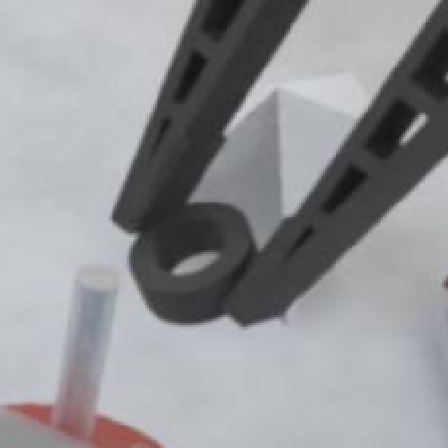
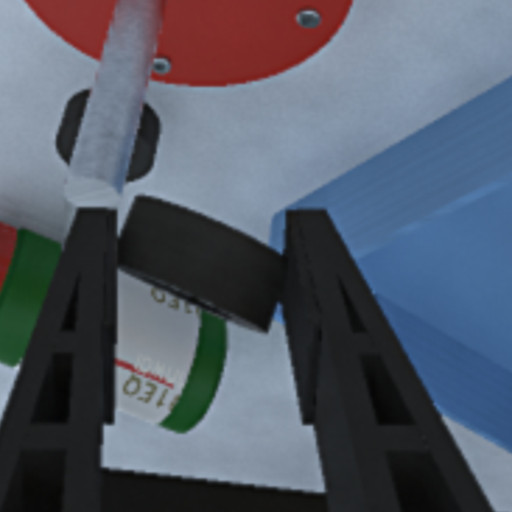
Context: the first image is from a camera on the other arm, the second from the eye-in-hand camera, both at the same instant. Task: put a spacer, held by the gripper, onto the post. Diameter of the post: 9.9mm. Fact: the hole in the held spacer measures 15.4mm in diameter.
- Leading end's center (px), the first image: (202, 280)
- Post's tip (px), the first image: (98, 276)
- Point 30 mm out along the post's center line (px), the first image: (119, 158)
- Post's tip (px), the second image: (91, 195)
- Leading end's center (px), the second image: (212, 229)
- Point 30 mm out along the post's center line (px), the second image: (45, 372)
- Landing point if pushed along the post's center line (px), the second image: (218, 189)
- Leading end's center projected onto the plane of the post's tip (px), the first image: (195, 307)
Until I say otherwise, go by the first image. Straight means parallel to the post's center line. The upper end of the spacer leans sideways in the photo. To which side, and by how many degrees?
Left, 24°
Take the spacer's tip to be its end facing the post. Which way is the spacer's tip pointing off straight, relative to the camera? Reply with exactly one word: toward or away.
away
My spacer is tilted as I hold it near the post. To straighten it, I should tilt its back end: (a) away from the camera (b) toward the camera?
a
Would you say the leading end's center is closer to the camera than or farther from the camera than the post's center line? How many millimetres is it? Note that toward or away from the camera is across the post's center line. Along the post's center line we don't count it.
5.0 mm closer
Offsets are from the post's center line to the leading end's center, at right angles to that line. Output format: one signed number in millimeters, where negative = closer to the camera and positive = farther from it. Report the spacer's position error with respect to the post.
-5.0
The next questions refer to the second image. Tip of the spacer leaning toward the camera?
Yes
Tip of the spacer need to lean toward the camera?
No
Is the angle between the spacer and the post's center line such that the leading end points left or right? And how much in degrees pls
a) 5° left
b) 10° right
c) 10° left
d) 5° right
b
